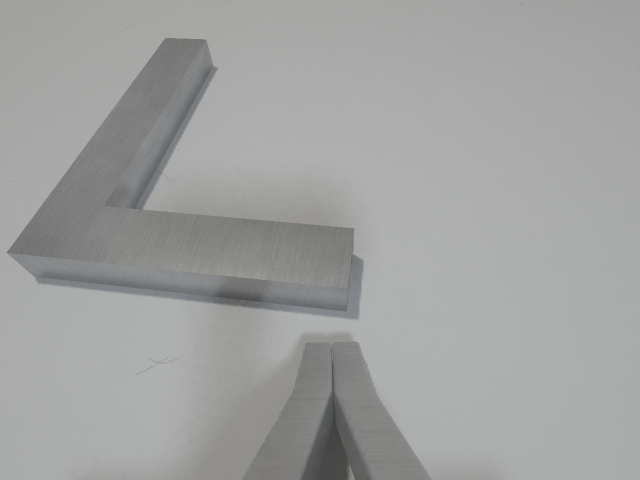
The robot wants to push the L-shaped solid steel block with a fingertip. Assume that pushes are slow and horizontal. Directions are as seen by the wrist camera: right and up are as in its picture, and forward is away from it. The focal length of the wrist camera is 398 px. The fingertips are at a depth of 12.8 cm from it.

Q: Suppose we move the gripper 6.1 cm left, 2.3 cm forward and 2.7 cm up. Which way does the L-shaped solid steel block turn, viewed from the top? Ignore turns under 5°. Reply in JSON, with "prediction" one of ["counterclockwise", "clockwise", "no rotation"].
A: {"prediction": "no rotation"}
